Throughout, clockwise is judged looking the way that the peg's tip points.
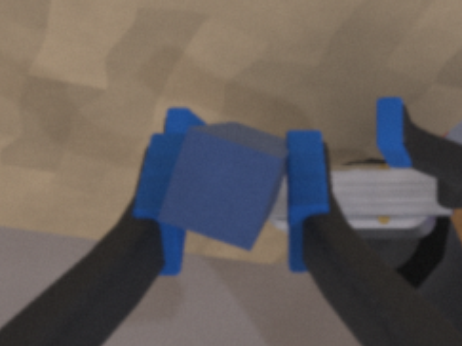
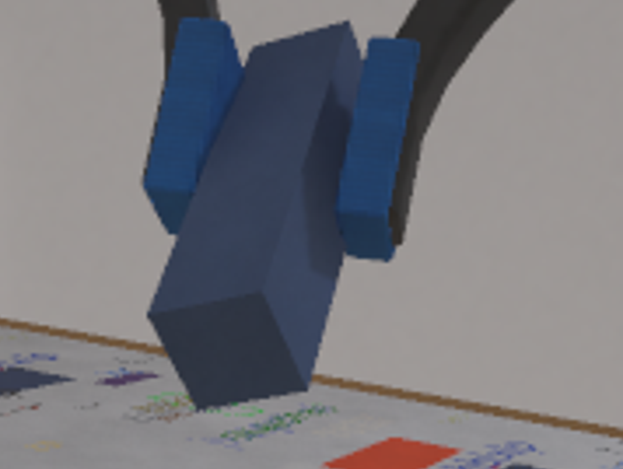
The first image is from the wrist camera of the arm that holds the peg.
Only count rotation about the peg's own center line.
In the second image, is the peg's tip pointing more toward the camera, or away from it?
Toward

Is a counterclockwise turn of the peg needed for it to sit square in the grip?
Yes
